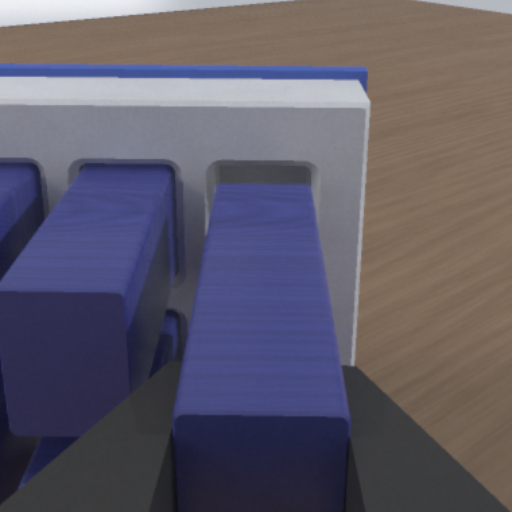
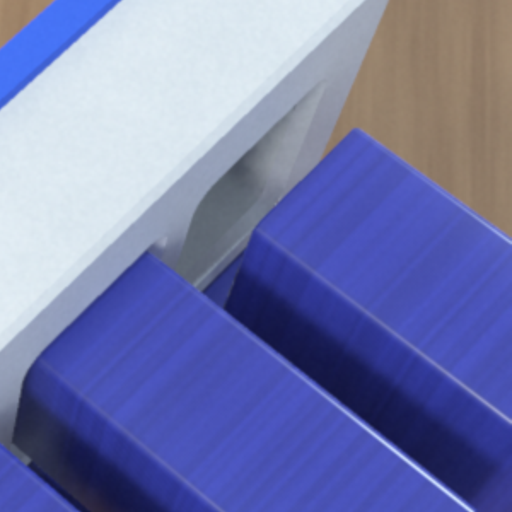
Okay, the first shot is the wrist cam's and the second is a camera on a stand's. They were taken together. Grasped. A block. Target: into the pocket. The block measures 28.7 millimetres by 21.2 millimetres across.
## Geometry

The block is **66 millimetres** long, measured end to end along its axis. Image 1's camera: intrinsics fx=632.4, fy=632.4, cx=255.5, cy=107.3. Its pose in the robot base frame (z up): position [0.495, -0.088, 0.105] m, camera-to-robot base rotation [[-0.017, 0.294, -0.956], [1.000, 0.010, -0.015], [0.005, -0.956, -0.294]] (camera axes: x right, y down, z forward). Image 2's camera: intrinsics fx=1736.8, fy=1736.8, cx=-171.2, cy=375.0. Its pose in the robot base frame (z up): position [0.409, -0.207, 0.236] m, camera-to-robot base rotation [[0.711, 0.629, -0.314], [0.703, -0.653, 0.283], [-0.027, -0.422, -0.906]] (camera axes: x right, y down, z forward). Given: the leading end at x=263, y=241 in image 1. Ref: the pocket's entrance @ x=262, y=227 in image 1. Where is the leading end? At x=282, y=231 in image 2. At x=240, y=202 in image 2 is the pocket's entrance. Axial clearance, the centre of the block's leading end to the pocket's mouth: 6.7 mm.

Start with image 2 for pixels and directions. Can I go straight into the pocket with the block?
Yes. It's lined up and straight, so guide it straight in.
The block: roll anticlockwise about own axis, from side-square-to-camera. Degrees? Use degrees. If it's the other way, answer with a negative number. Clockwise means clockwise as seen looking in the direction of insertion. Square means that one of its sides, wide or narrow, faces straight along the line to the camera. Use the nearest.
-30.6
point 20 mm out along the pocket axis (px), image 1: x=261, y=274
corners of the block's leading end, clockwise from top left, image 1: x=214, y=182, x=312, y=183, x=308, y=298, x=216, y=296
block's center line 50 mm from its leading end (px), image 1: x=261, y=409
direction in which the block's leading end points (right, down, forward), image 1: [0.02, -0.29, 0.96]
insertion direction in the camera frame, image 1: [0.02, -0.29, 0.96]
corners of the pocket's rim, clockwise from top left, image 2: x=205, y=197, x=319, y=86, x=271, y=207, x=169, y=308
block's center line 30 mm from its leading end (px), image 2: x=470, y=374
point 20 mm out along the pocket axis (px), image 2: x=362, y=295
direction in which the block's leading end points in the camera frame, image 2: [-0.71, -0.63, 0.31]
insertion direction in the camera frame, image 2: [-0.71, -0.63, 0.31]
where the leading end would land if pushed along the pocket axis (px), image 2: x=242, y=201
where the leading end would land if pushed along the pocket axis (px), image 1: x=263, y=227
